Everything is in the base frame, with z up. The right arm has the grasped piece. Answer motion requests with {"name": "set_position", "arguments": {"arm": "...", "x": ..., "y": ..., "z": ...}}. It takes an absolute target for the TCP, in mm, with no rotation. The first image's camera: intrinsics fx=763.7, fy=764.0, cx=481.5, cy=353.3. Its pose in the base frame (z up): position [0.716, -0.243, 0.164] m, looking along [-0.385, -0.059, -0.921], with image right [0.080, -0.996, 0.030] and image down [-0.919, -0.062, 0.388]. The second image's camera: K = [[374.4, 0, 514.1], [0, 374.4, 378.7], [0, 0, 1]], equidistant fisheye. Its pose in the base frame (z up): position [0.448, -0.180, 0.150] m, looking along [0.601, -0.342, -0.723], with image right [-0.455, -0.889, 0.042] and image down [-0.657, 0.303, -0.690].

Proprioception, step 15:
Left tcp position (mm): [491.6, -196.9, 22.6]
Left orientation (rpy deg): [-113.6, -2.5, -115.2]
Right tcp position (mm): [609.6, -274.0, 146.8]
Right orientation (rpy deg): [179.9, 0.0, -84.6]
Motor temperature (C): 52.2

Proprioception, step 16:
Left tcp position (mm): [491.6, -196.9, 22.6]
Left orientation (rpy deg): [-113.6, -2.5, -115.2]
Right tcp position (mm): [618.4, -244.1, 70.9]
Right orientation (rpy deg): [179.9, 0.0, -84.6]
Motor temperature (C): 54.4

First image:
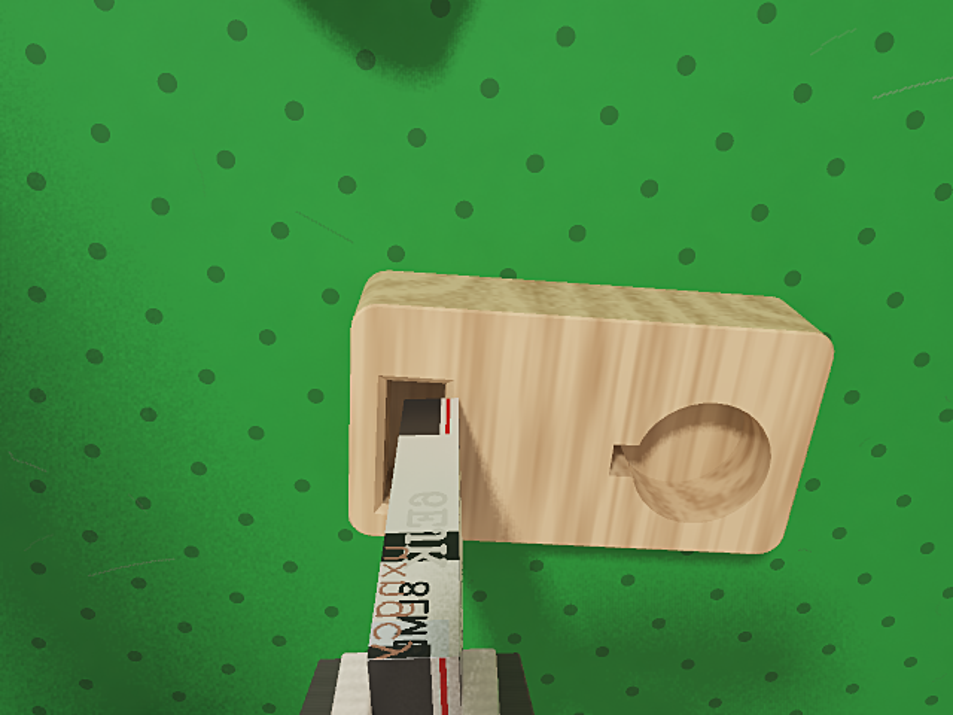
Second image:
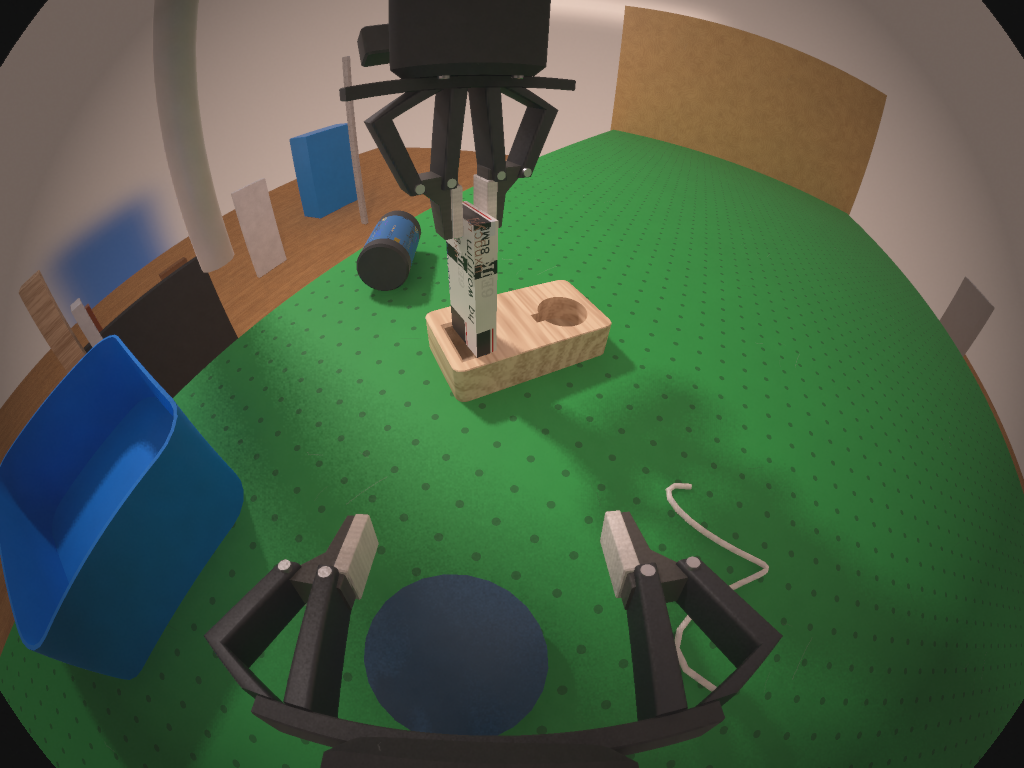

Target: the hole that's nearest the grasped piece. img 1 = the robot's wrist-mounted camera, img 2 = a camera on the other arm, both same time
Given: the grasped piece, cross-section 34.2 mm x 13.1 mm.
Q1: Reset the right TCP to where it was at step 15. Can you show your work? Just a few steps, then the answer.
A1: Now at [618.4, -244.1, 70.9]
Move by [-8.8, -29.9, 75.9]
x: 618.4 - 8.8 = 609.6
y: -244.1 - 29.9 = -274.0
z: 70.9 + 75.9 = 146.8
Answer: {"name": "set_position", "arguments": {"arm": "right", "x": 609.6, "y": -274.0, "z": 146.8}}

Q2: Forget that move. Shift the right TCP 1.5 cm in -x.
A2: {"name": "set_position", "arguments": {"arm": "right", "x": 603.4, "y": -244.1, "z": 70.9}}

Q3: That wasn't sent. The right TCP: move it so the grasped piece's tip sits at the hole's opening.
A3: {"name": "set_position", "arguments": {"arm": "right", "x": 620.9, "y": -238.7, "z": 70.7}}
